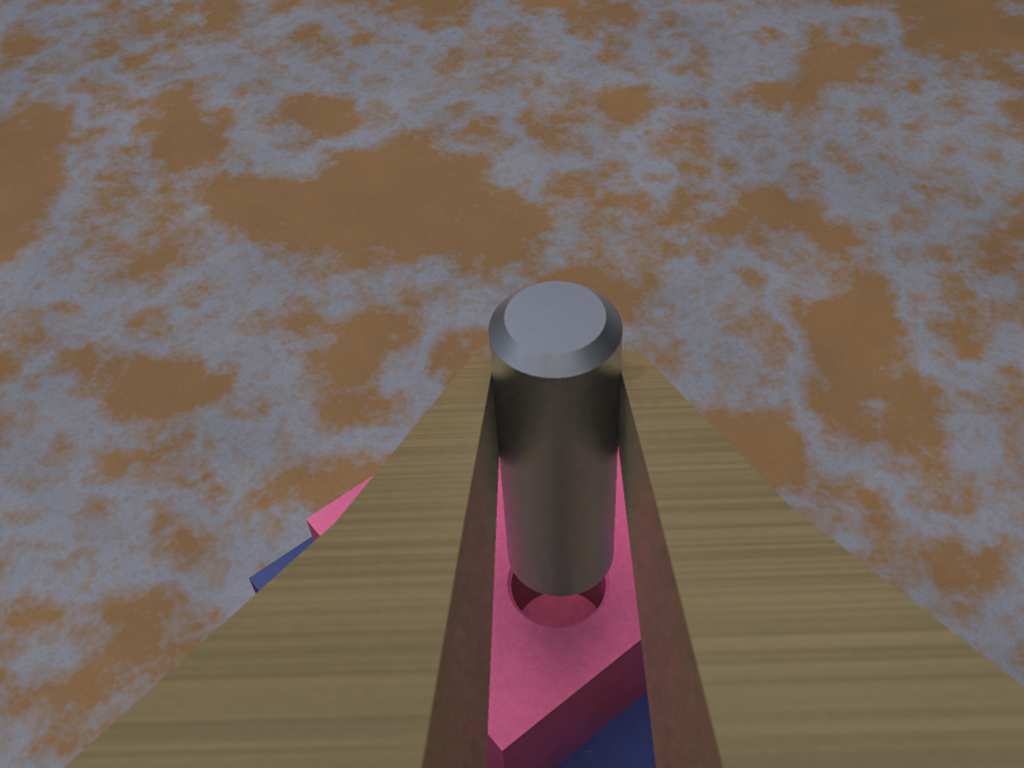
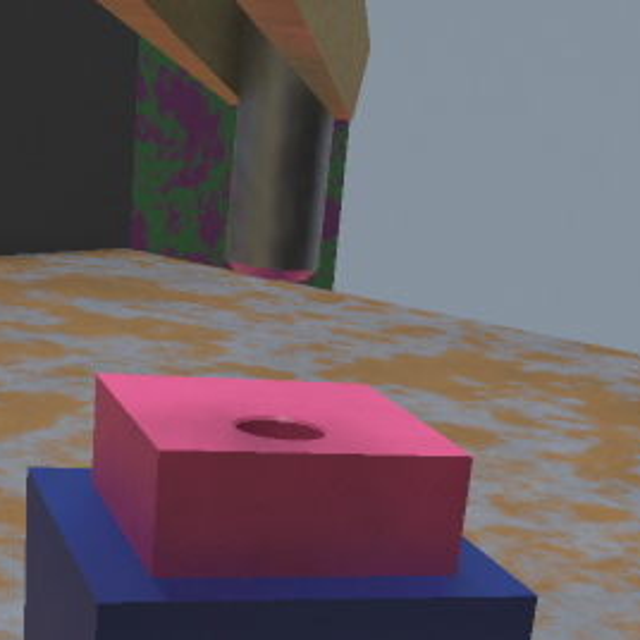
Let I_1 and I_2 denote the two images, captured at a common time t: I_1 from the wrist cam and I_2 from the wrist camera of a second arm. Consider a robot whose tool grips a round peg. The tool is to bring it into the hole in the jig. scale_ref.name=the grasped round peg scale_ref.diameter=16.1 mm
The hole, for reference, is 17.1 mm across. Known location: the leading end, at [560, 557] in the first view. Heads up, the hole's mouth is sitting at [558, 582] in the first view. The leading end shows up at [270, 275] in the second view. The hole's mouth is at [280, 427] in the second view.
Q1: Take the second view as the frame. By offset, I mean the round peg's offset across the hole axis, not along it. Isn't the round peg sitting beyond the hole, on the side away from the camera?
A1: No
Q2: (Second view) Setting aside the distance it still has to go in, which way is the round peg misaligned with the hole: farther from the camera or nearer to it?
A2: Nearer
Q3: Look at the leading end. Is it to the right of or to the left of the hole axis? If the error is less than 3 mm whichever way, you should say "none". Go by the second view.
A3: Left
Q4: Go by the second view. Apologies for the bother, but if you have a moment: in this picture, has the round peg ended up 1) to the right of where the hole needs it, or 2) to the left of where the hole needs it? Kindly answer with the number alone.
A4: 2
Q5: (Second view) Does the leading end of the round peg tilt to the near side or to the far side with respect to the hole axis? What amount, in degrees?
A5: Near side, 0.6°
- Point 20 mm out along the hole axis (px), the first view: [555, 519]
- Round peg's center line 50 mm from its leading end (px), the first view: [555, 328]
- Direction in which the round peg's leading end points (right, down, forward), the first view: [0.05, 0.66, 0.75]
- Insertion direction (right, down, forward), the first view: [0.06, 0.65, 0.76]
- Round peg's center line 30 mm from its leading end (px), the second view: [288, 88]
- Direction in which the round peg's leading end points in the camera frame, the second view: [-0.13, 0.91, 0.39]
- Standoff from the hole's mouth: 29.3 mm
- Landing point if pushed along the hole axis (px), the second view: [256, 441]
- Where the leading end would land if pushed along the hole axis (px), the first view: [564, 648]
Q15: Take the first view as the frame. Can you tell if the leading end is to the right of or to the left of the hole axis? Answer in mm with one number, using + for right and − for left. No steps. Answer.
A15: 0.6
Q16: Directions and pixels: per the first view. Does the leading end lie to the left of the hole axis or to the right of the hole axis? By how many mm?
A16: Right, 0.6 mm
